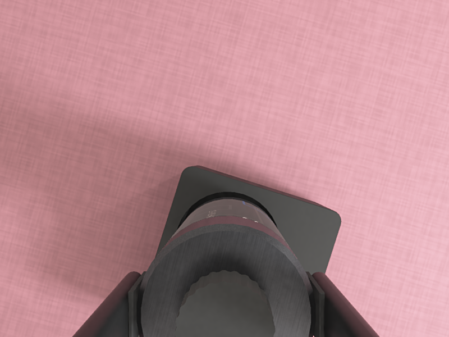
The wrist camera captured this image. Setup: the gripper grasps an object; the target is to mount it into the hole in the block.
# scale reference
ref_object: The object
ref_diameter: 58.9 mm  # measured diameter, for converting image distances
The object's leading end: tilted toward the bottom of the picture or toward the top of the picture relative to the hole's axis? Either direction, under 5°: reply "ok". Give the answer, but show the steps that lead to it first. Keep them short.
Leading end at (228, 247)
50 mm back along its center line: (227, 271)
If it were straight, that would be at (229, 271)
The difference has a component of 0.2 px toward the top of the picture
At about 2.2 px/mm, that's 0.2 / 2.2 = 0.1 mm
Its rear end leans asin(0.1 / 50) = 0° that way
Answer: ok
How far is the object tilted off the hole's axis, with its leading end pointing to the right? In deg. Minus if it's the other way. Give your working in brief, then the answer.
Leading end at (228, 247)
50 mm back along its center line: (227, 271)
If it were straight, that would be at (229, 271)
The difference has a component of 1.6 px to the left
At about 2.21 px/mm, that's 1.6 / 2.21 = 0.7 mm
Its rear end leans asin(0.7 / 50) = 1° that way, so its leading end points to the right
Answer: 1
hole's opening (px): (227, 244)
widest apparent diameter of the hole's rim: 105 px
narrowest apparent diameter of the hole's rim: 104 px
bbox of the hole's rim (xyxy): [175, 191, 279, 296]
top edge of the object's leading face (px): (228, 200)
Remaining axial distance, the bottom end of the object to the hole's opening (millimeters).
Unclear from nearly end-on: roughly 0 to 14 mm. A side view would settle it.
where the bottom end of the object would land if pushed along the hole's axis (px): (228, 246)
